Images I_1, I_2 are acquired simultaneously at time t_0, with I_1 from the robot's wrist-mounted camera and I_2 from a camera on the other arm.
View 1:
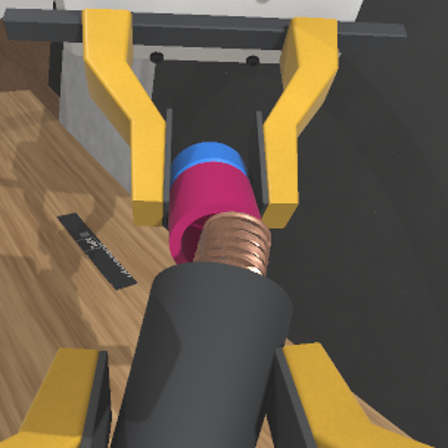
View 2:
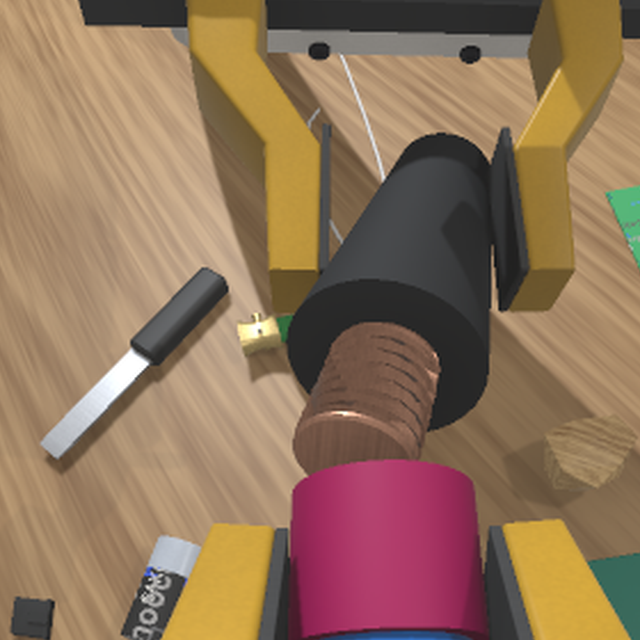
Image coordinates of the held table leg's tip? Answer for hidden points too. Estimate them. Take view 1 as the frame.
x=237, y=232
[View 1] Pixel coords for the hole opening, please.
x=217, y=243
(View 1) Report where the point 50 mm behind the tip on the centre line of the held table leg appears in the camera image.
x=183, y=445
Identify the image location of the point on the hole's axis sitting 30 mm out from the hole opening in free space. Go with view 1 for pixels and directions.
x=230, y=336
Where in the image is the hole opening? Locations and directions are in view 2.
x=383, y=496
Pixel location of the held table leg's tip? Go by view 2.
x=352, y=460
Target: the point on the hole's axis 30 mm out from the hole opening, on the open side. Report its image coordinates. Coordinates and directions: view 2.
x=375, y=308
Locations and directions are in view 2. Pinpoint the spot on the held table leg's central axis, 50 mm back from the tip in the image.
x=422, y=246
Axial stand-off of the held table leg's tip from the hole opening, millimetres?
2.9 mm
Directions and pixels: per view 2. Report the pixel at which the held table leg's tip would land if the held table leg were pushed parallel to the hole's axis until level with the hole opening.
x=352, y=481
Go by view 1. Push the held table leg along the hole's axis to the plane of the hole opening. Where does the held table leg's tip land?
x=235, y=225
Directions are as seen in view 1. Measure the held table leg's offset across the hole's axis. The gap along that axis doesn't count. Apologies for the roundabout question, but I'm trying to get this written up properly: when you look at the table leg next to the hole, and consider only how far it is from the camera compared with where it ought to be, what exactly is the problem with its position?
It's too close to the camera
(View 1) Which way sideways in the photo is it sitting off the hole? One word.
right
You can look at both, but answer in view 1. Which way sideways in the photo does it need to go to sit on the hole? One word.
left
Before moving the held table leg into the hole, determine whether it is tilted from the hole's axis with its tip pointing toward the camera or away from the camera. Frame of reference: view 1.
Toward
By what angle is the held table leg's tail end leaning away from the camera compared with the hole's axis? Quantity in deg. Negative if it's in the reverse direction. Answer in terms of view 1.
+13
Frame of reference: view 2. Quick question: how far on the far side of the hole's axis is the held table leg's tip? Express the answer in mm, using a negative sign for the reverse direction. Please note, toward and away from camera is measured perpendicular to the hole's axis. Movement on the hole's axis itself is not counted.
-5.2
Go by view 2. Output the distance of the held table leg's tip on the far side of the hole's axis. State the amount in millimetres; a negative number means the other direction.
-5.2
